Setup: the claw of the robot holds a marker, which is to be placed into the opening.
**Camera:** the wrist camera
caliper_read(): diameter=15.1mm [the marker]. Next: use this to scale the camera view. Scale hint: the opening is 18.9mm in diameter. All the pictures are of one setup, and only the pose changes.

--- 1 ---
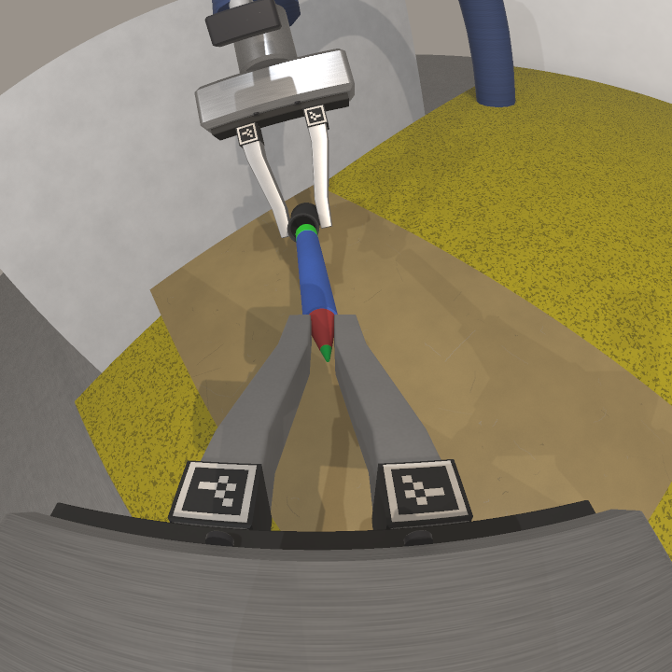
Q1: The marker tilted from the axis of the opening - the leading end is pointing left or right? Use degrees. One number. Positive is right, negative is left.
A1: -6
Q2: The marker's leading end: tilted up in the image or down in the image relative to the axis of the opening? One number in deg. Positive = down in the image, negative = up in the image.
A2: -5
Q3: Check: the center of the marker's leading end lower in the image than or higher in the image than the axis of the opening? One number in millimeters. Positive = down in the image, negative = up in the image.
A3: 0.2
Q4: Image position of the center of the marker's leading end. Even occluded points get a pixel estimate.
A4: (306, 233)
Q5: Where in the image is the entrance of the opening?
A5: (303, 228)
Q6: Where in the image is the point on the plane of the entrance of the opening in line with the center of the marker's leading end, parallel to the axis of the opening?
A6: (307, 229)
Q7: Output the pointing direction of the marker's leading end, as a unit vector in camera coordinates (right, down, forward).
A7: [-0.12, -0.54, 0.83]
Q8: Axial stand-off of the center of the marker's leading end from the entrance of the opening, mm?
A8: Can't tell exactly from nearly end-on: probably 0 to 28 mm. A look from the side would settle it.

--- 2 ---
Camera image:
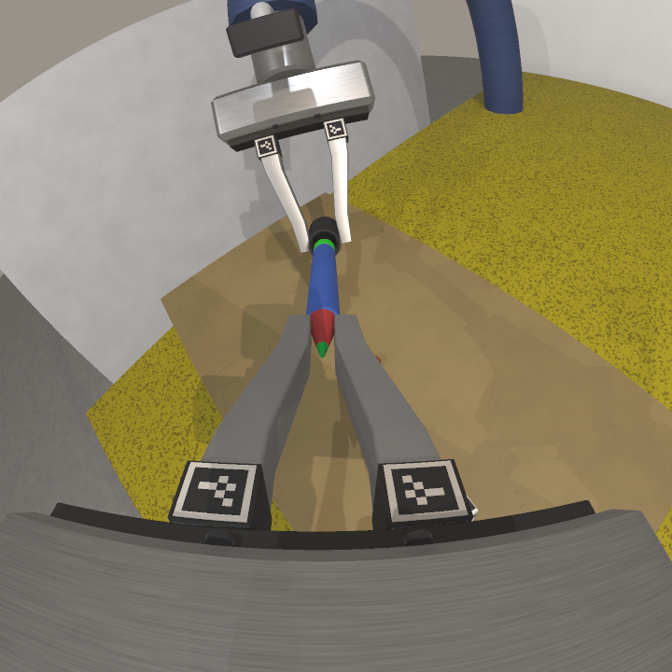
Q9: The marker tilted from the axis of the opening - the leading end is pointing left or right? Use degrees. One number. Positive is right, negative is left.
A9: 0
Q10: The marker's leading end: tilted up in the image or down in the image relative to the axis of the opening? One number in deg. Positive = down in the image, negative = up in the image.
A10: 0
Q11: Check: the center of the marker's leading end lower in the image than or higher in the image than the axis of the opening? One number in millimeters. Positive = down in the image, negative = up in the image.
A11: 0.0
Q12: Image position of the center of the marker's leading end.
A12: (324, 248)
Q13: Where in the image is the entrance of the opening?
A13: (324, 245)
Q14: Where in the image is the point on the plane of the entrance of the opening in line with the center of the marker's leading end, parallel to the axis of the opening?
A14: (324, 245)
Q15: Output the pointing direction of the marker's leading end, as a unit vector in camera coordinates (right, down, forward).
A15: [-0.02, -0.47, 0.88]
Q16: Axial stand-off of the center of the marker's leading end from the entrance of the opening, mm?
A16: Can't tell exactly from nearly end-on: probably 0 to 21 mm. A look from the side would settle it.

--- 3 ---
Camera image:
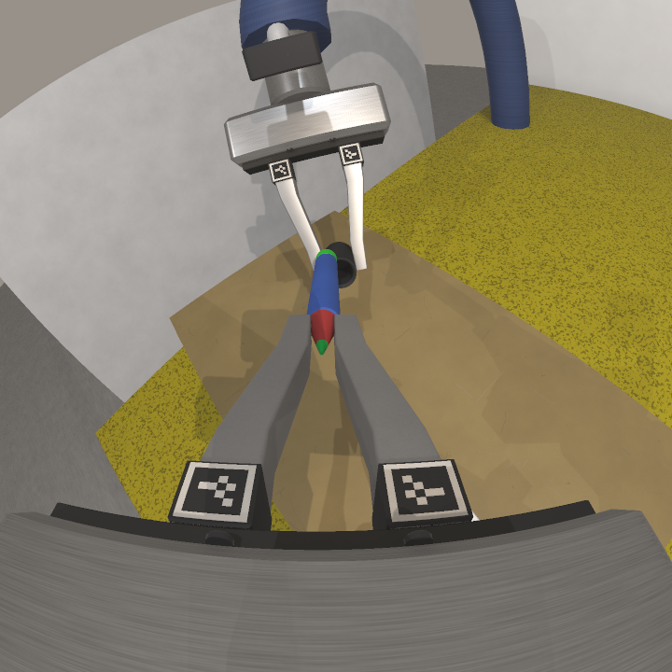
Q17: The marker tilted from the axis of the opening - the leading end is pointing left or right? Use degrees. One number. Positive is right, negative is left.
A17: 0
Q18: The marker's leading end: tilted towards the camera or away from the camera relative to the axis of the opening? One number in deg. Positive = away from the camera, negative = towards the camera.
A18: 2
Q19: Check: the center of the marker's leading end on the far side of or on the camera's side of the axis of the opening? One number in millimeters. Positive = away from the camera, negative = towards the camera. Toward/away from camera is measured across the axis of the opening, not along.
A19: -12.0
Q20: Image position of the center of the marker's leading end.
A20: (326, 259)
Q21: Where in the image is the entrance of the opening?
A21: (340, 273)
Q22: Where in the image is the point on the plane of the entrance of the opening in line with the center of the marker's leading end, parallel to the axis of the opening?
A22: (326, 258)
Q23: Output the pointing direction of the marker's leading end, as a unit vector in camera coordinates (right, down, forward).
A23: [-0.01, -0.42, 0.91]
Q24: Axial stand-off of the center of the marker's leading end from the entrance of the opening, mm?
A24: 2.3 mm

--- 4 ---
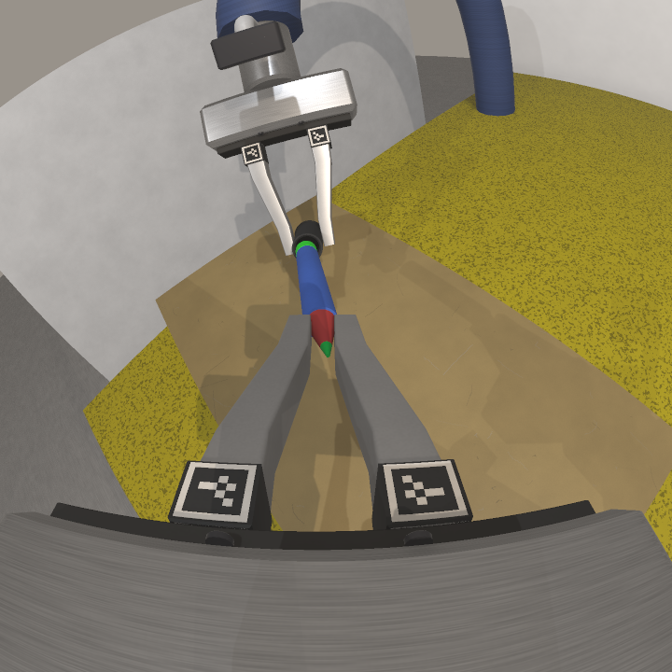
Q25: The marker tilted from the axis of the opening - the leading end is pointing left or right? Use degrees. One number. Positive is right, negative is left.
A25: -6
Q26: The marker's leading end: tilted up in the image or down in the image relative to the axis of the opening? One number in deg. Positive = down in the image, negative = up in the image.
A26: 0
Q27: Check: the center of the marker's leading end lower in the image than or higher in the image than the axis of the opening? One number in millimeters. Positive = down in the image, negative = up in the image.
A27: -4.1
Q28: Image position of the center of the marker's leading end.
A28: (306, 250)
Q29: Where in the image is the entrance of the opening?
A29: (307, 248)
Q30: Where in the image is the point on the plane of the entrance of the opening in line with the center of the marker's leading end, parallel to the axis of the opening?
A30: (307, 243)
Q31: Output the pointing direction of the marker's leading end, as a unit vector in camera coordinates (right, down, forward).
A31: [-0.12, -0.46, 0.88]
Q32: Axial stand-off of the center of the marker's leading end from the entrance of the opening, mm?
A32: Can't tell exactly at this size: probably 2 to 33 mm. A closer look would settle it.

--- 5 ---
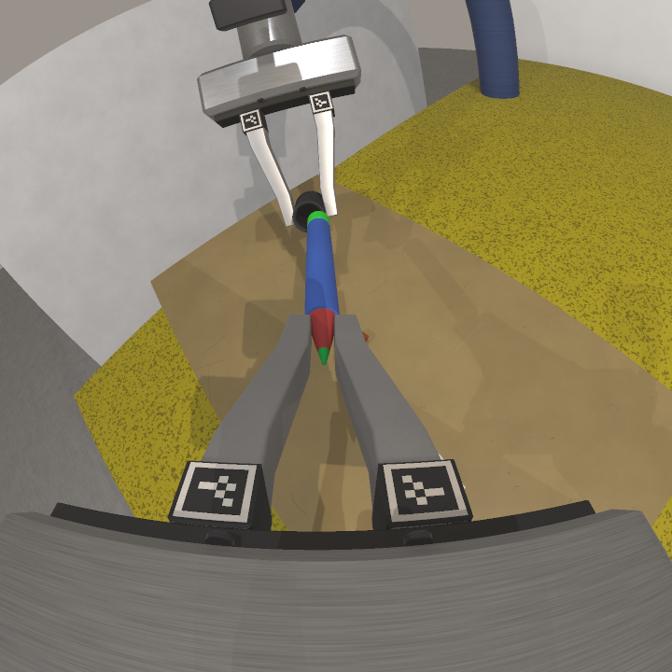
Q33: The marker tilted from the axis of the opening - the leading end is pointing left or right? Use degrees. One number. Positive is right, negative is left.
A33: -2
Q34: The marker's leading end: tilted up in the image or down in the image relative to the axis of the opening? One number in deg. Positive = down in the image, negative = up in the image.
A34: -8
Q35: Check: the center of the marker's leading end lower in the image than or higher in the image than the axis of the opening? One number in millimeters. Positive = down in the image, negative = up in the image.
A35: 0.3
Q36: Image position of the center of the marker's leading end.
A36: (318, 220)
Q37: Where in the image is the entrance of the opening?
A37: (308, 217)
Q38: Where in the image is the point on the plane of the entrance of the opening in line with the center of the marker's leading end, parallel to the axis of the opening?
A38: (318, 217)
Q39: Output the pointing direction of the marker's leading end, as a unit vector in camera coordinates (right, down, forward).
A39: [-0.05, -0.61, 0.79]
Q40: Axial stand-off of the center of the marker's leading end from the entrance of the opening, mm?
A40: Can't tell exactly from nearly end-on: probably 0 to 23 mm. A look from the side would settle it.

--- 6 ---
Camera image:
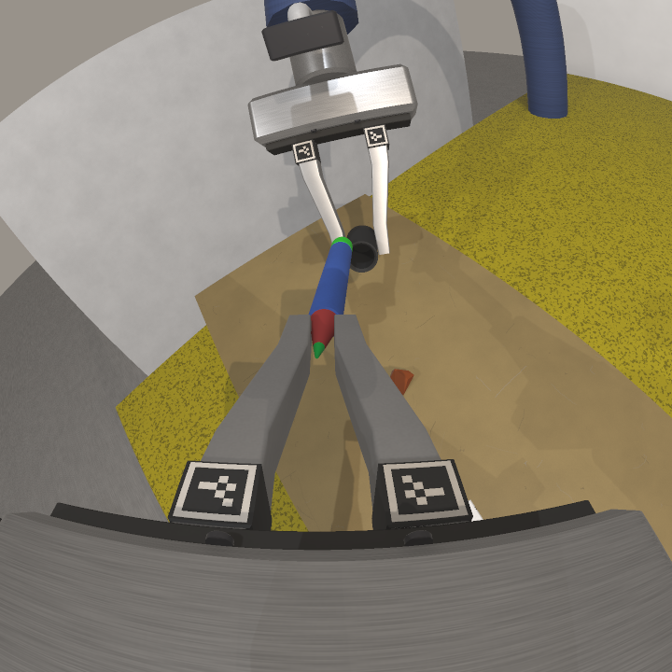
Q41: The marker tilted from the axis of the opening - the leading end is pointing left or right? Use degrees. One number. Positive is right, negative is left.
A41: 0
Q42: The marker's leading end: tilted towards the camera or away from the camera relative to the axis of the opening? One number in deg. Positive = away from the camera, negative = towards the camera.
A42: 0
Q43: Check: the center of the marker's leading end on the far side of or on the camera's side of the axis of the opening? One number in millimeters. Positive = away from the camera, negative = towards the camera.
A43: -6.2
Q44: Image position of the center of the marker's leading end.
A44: (342, 246)
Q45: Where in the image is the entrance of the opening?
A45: (361, 257)
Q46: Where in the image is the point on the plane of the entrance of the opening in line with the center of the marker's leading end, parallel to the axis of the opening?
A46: (342, 246)
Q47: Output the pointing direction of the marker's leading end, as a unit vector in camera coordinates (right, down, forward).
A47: [0.08, -0.48, 0.87]
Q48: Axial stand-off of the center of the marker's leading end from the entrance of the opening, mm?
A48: 1.5 mm

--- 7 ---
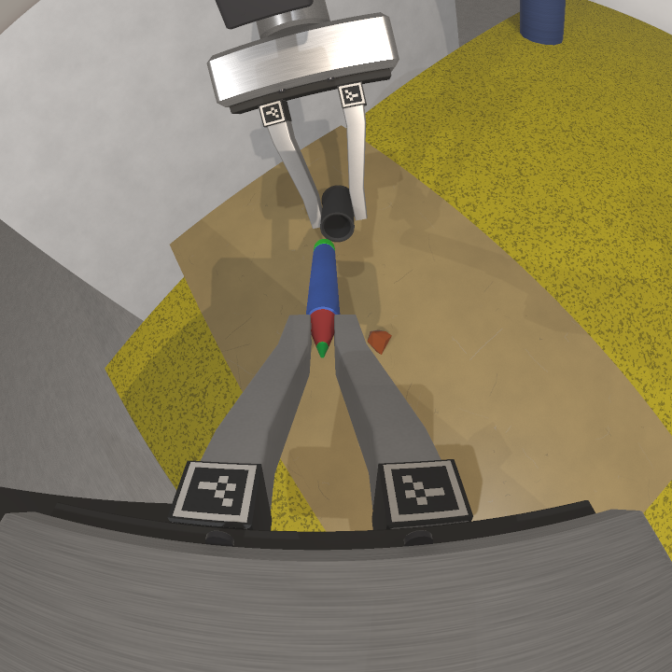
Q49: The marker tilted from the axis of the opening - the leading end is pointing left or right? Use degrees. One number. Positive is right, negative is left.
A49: -1
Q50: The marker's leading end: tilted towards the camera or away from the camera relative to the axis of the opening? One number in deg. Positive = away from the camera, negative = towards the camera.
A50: 17
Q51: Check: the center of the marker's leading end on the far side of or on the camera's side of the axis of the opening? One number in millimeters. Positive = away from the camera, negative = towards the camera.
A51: 16.6
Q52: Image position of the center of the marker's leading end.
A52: (324, 248)
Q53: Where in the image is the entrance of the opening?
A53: (337, 227)
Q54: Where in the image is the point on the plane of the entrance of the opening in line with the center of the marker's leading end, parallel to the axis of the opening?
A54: (324, 246)
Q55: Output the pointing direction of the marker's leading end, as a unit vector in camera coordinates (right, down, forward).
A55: [-0.02, -0.47, 0.88]
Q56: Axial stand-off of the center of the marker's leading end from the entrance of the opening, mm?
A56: 2.3 mm

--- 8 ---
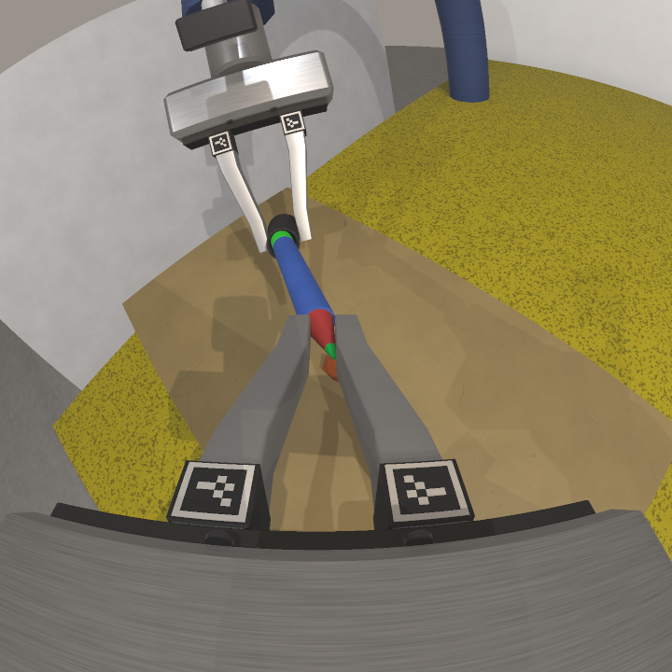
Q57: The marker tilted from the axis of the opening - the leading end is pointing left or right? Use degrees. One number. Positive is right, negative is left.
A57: -9
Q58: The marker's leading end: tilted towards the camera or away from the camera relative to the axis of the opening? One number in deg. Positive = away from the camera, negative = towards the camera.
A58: -1
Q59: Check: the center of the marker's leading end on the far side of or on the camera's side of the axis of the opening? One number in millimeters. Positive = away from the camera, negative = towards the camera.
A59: -2.9
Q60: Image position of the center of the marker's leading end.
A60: (281, 240)
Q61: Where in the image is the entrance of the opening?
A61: (283, 244)
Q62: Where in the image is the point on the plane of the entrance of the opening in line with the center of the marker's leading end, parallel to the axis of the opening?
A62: (281, 240)
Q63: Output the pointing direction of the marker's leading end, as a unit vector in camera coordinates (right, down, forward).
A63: [-0.26, -0.50, 0.82]
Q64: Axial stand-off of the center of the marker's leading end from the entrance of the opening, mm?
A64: Can't tell exactly at this size: probably 0 to 12 mm. A closer look would settle it.
